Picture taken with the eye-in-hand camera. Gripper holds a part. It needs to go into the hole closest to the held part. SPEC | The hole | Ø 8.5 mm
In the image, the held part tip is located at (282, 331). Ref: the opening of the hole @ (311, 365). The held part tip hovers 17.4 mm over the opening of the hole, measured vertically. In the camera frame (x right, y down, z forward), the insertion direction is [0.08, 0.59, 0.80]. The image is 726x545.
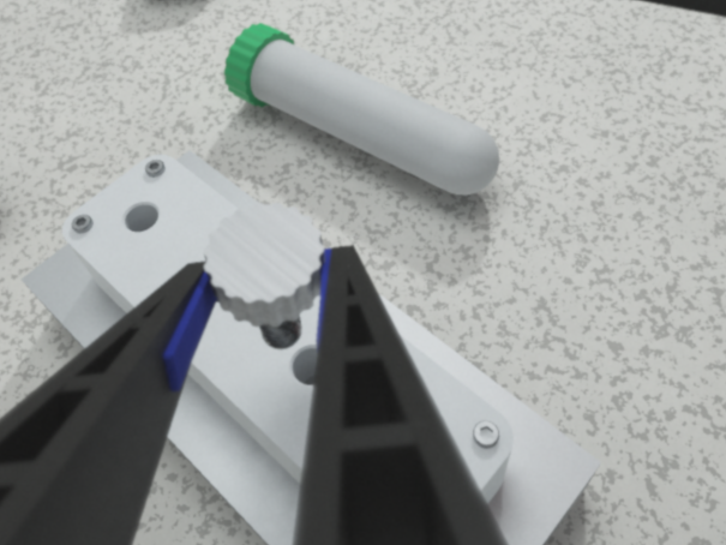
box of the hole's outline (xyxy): [291, 346, 331, 384]
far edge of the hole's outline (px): (305, 348)
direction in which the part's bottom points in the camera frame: [0.02, 0.60, 0.80]
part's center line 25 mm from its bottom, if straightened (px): (256, 261)
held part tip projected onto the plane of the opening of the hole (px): (295, 369)
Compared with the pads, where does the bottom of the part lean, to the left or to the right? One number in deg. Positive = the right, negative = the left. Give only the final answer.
-4
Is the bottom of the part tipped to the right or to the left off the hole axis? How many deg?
left, 3°
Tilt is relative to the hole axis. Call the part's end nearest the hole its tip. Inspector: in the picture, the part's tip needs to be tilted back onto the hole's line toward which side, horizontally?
Right
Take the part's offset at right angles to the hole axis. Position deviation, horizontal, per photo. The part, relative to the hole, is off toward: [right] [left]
Left
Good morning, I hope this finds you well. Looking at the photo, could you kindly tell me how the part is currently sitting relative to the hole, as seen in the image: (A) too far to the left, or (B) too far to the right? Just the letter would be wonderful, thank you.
A
